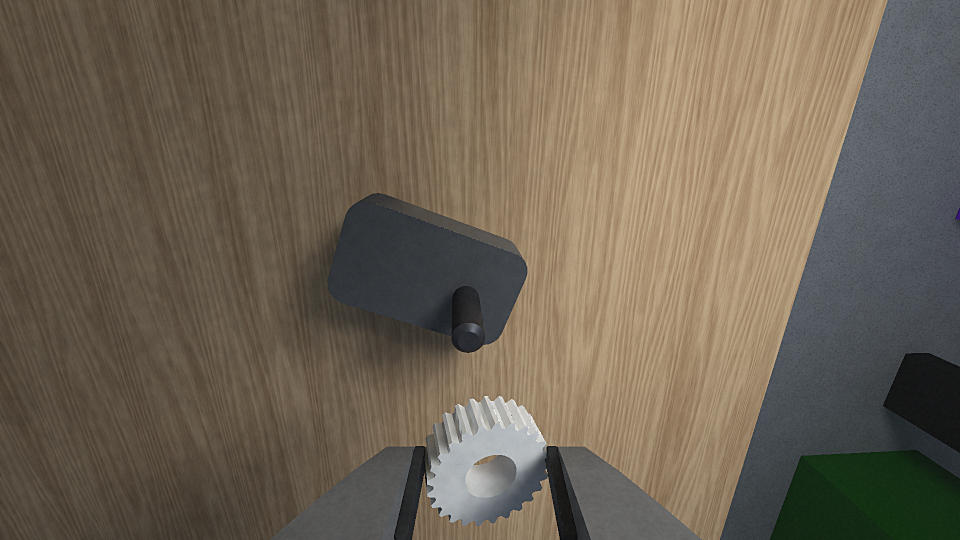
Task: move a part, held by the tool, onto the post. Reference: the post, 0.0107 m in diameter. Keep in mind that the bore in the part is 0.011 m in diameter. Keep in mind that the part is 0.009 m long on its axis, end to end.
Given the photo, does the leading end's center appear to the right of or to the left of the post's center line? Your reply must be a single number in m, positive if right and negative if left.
0.0012
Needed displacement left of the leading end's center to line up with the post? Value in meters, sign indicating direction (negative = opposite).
0.0012
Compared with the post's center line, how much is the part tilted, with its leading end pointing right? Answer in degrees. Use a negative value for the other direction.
-10
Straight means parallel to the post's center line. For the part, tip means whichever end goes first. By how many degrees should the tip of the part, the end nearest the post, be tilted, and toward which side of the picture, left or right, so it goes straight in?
10° to the right
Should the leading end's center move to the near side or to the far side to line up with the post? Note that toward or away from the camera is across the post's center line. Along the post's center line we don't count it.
Near side
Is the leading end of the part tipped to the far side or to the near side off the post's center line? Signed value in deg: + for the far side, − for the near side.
0
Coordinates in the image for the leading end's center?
(481, 445)
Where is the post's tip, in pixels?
(468, 341)
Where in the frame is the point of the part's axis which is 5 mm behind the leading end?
(486, 462)
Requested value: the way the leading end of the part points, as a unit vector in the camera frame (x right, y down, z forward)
[-0.25, -0.31, 0.92]
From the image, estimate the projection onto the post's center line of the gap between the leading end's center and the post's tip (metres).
0.0358 m
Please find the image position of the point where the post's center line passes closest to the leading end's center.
(474, 422)
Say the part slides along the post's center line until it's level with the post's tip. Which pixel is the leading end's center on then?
(473, 359)
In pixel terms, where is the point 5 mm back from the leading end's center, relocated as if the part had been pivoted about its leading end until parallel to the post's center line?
(482, 463)
